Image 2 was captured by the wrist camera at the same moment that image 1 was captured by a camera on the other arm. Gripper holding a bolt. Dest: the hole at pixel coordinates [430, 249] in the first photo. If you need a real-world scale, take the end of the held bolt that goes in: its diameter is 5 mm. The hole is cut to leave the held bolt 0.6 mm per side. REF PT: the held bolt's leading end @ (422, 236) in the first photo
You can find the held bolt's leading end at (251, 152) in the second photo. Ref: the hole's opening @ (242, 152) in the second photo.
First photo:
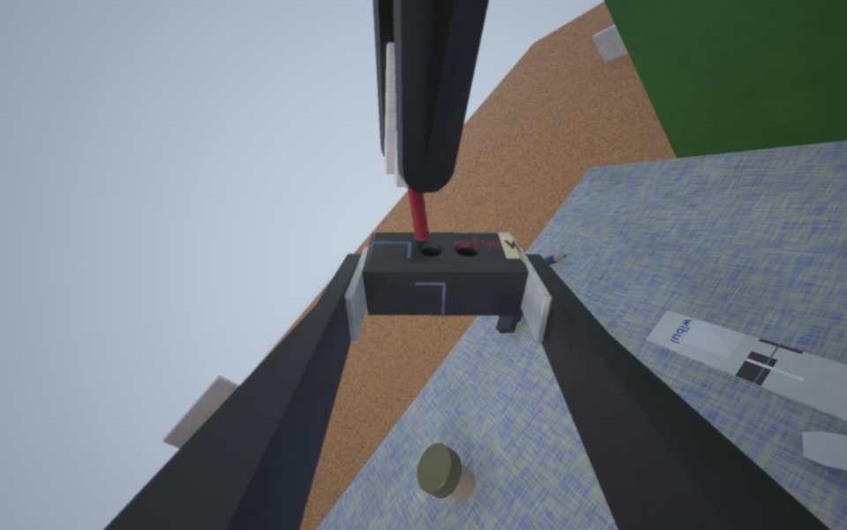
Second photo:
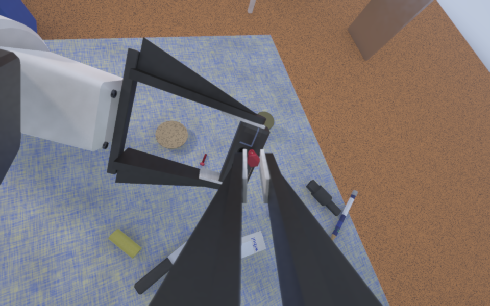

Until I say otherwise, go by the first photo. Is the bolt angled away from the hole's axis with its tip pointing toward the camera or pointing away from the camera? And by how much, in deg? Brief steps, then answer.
Tip at (422, 236)
10 mm back along its center line: (418, 210)
If it were straight, that would be at (422, 210)
The difference has a component of 0.5 px toward the camera
At about 1.41 px/mm, that's 0.5 / 1.41 = 0.4 mm
Its tail end leans asin(0.4 / 10) = 2° that way, so its tip points away from the camera
So: Away, 2°
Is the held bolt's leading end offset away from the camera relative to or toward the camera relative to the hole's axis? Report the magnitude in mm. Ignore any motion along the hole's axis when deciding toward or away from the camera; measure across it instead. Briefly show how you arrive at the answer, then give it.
The first photo: tip at (422, 236), hole at (430, 249)
The second photo: tip at (251, 152), hole at (242, 152)
Let g be the gap along the axis, d the offset away from the first photo's camera, and s the offset to the right in the first photo
s ≈ -2.9 mm
In the first photo it looks 4.2 mm out along the axis: 0.84 g + 0.55 d + 0.01 s = 4.2
In the second photo it looks 6.5 mm across the axis (right is positive): 0.94 d - 0.35 s = 6.5
Solving: g = 1.2 mm, d = 5.8 mm
So: Away, 5.8 mm
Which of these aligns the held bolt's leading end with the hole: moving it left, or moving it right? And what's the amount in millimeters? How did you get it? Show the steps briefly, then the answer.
Tip at (422, 236), hole at (430, 249)
Gap along the axis ≈ 1.2 mm
Pushed straight in, it lands at (422, 240)
Its miss has a component of 8.5 px left
Scale that way ≈ 2.99 px/mm
Offset = 8.5 / 2.99 = 2.8 mm
So: Right, 2.8 mm
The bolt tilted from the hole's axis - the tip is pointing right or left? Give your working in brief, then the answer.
Tip at (422, 236)
10 mm back along its center line: (418, 210)
If it were straight, that would be at (422, 210)
The difference has a component of 3.7 px left
At about 3.1 px/mm, that's 3.7 / 3.1 = 1.2 mm
Its tail end leans asin(1.2 / 10) = 7° that way, so its tip points right
So: Right
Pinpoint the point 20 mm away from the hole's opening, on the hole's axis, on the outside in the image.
(431, 192)
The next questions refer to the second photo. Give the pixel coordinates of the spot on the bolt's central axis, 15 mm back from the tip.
(252, 157)
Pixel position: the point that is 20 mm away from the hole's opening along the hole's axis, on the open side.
(242, 163)
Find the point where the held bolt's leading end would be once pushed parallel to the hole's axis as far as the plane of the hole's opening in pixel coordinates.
(251, 152)
